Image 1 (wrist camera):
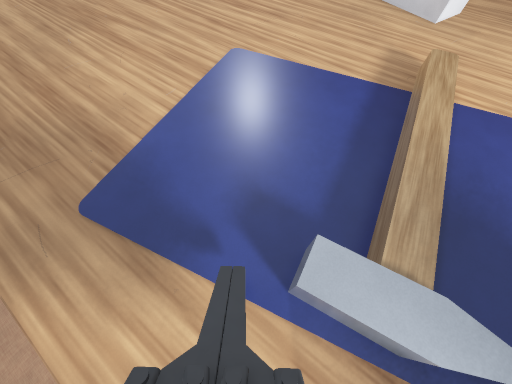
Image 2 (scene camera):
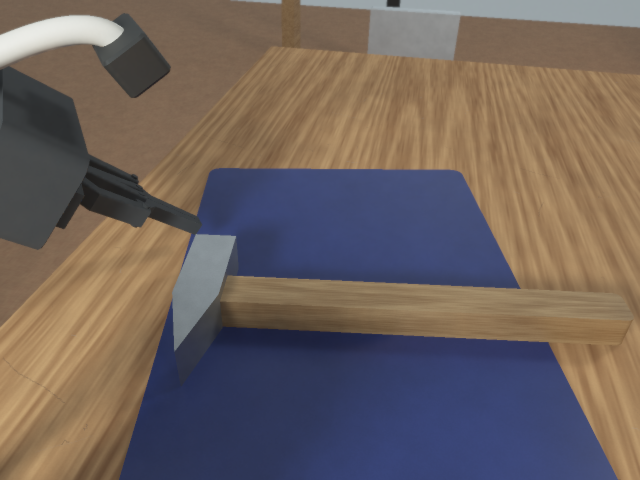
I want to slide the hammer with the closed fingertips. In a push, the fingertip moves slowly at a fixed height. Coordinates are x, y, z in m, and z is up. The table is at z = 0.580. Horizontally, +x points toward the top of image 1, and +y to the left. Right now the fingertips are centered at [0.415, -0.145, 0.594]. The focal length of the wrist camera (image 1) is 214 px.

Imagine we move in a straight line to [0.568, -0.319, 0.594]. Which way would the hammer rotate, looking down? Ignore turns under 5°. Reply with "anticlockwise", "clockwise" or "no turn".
clockwise
